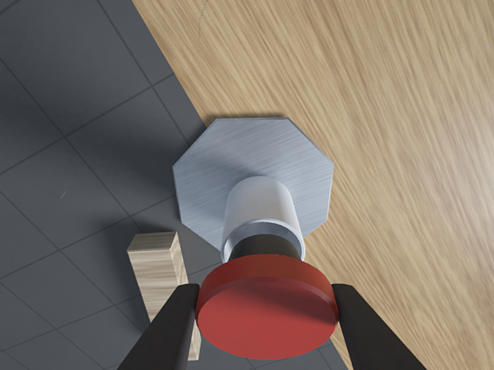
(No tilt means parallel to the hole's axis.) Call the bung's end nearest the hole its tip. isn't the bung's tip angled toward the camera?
yes
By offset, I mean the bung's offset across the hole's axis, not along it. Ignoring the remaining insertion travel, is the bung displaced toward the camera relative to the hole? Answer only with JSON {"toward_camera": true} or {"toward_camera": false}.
{"toward_camera": true}
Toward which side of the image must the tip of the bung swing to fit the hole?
Left
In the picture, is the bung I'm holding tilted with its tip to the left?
No
